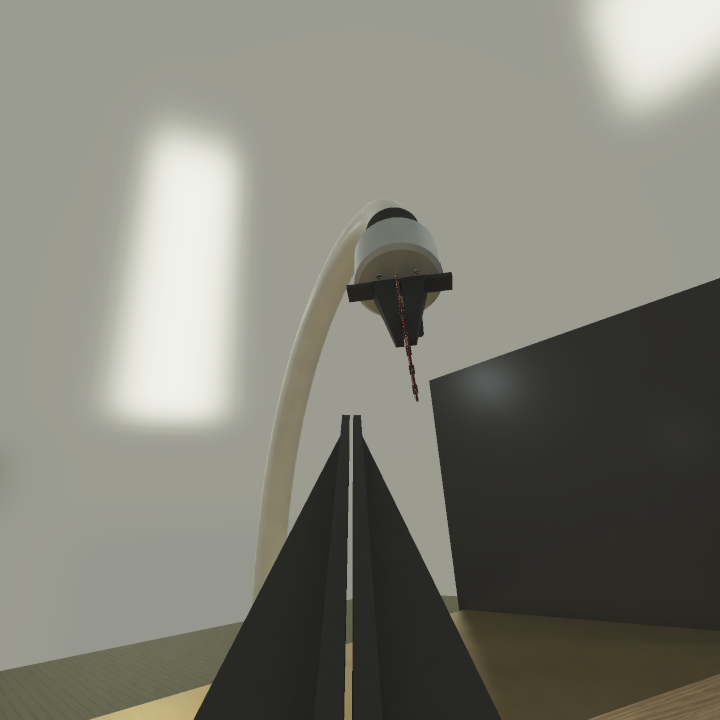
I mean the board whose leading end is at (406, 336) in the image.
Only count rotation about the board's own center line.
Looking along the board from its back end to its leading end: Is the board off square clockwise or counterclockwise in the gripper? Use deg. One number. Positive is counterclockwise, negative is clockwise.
-3.2
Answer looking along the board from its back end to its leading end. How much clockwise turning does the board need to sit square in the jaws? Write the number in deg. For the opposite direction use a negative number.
-3.2
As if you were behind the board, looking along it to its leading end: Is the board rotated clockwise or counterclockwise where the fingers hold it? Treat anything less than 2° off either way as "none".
clockwise
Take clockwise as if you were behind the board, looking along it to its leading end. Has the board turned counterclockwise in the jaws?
no
